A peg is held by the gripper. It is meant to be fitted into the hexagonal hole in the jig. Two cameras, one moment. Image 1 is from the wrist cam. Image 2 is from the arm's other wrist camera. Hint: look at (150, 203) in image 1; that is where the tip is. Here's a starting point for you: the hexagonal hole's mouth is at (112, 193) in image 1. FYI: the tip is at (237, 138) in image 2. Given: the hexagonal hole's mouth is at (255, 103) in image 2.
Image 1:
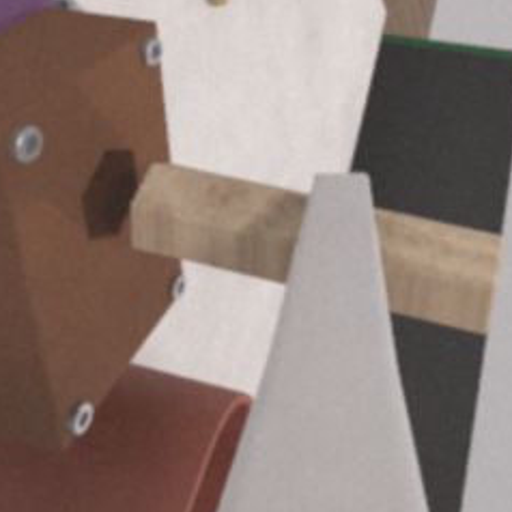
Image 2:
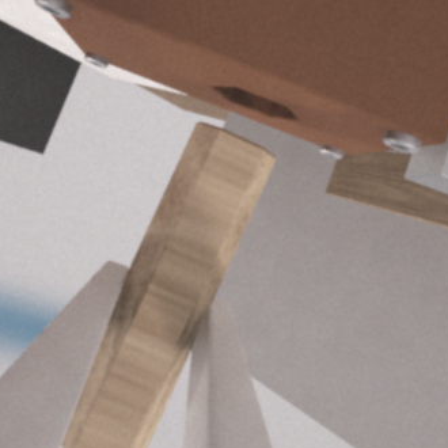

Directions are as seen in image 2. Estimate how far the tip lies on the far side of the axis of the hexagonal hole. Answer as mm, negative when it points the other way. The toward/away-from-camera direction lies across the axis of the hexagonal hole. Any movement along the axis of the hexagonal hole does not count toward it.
0.4
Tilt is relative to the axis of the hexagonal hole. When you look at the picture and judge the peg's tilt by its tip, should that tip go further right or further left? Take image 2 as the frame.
The tip should go further left.
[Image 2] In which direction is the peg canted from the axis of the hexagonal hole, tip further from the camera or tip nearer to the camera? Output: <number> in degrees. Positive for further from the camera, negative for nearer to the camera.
-1
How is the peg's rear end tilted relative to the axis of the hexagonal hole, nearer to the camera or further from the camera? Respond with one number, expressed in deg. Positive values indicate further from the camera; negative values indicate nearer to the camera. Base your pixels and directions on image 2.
1
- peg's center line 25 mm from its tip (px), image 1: (253, 227)
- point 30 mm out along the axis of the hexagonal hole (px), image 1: (232, 217)
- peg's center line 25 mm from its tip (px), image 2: (194, 233)
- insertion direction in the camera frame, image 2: [0.35, -0.93, 0.10]
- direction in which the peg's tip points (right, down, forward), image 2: [0.41, -0.91, 0.07]
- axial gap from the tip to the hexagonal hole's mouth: 9.3 mm
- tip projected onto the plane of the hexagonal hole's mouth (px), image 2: (251, 102)
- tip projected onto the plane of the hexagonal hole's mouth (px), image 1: (114, 195)
